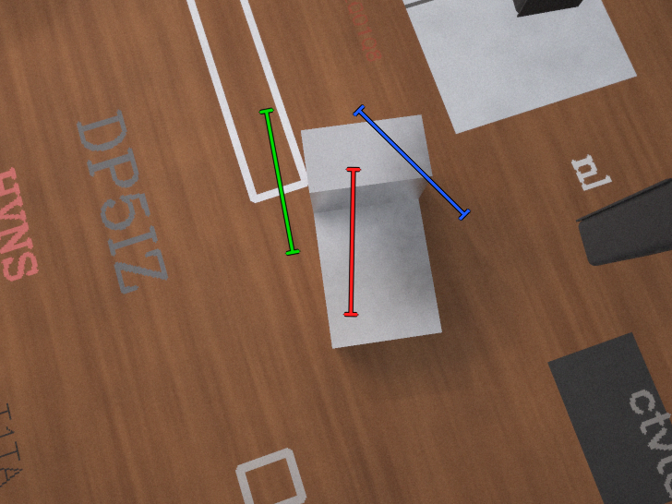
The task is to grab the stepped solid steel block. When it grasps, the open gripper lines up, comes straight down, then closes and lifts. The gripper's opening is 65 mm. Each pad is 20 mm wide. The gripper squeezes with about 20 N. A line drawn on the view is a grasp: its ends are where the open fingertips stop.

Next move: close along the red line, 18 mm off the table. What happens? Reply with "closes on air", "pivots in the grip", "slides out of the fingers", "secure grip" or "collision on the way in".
collision on the way in
